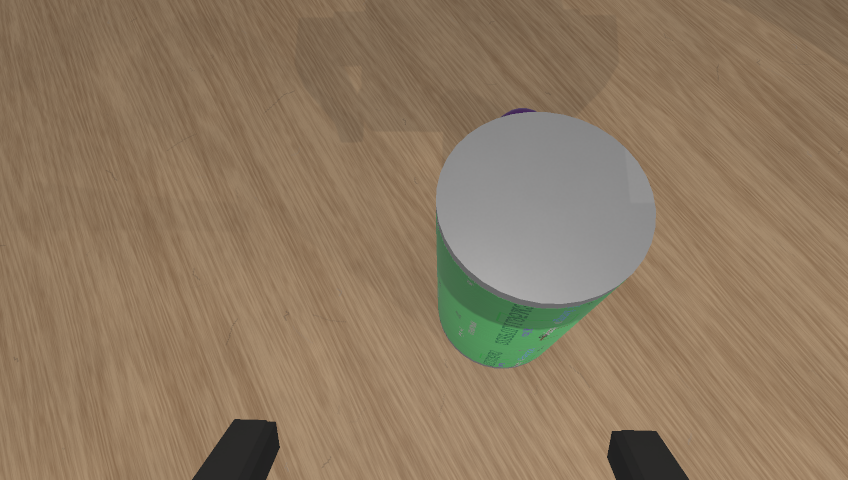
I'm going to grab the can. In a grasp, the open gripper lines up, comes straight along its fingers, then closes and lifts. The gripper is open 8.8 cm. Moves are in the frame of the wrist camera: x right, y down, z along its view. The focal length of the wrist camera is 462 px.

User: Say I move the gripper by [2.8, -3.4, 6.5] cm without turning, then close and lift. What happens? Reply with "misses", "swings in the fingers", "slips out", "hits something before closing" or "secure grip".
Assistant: secure grip

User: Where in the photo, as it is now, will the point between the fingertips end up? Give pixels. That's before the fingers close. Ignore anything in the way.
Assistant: [504, 287]

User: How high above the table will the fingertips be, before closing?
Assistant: 6.6 cm
